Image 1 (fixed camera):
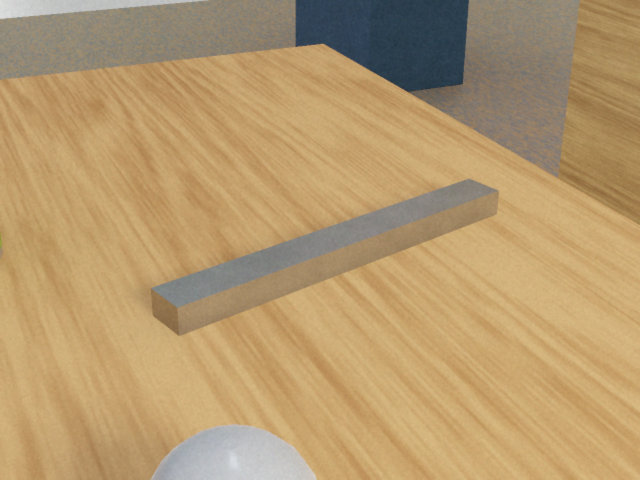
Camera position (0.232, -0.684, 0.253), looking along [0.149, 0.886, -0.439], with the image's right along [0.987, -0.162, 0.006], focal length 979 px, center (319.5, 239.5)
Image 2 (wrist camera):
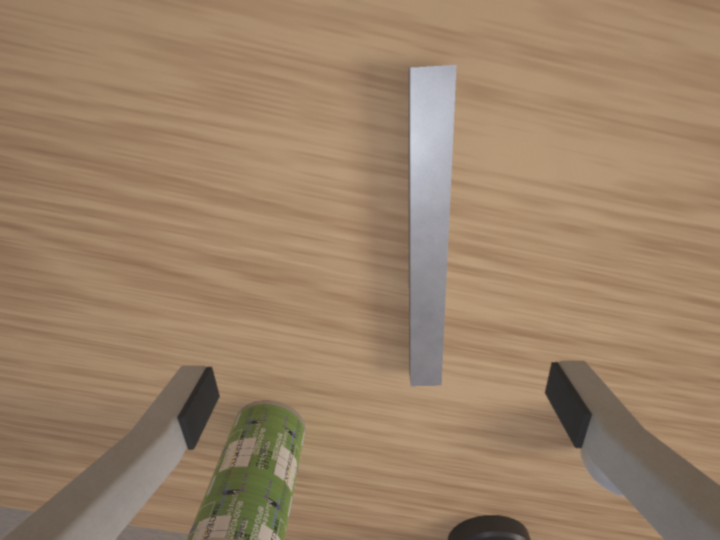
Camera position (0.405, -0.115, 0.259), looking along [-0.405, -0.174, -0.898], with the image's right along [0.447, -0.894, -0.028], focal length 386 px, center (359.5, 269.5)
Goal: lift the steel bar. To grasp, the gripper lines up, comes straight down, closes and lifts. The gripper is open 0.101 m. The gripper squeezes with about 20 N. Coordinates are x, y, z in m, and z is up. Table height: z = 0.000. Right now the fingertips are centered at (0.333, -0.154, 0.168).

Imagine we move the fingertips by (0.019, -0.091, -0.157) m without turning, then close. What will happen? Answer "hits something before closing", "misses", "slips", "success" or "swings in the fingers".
hits something before closing
